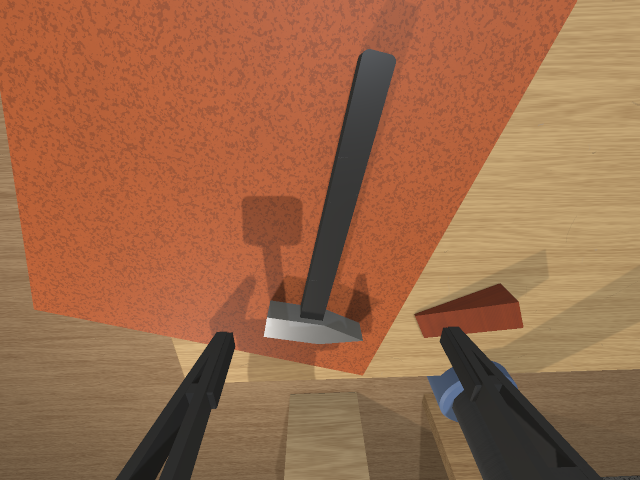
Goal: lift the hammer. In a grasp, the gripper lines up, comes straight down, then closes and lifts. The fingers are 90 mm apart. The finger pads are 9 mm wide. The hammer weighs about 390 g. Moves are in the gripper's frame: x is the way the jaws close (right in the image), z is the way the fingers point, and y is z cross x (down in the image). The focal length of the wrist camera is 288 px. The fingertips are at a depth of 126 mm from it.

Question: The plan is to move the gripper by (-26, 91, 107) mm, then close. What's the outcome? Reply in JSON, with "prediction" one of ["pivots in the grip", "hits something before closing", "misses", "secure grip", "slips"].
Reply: {"prediction": "misses"}

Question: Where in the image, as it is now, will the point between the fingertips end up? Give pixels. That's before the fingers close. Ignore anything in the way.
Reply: (298, 322)

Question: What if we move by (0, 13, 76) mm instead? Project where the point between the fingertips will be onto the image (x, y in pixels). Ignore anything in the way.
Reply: (328, 267)

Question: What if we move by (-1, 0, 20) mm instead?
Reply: (333, 306)

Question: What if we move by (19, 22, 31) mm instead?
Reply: (365, 322)

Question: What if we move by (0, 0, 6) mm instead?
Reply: (337, 326)
